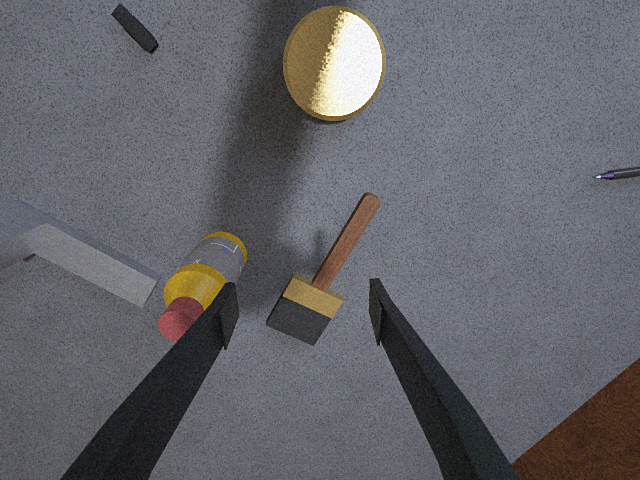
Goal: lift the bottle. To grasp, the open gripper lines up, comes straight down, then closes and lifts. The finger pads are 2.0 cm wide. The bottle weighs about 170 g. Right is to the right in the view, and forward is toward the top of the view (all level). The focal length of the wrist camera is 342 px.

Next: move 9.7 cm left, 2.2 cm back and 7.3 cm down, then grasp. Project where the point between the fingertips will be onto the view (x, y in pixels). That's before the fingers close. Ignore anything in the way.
(178, 272)

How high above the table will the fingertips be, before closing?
11.2 cm

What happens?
The fingers miss it, and close on air.

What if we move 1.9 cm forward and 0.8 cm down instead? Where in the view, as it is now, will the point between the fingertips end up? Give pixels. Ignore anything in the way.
(303, 258)

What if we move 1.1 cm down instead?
(303, 287)

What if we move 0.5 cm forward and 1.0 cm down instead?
(303, 280)

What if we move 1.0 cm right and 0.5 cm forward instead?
(321, 288)

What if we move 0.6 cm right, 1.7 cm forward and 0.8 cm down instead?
(314, 262)

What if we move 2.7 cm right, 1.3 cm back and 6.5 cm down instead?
(343, 265)

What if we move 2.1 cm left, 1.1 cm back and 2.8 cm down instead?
(271, 289)

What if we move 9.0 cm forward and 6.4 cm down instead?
(304, 116)
